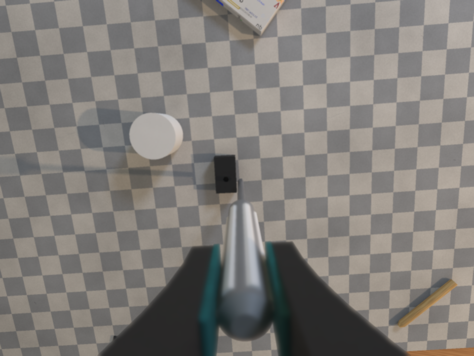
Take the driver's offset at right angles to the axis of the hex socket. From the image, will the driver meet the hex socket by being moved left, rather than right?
Yes
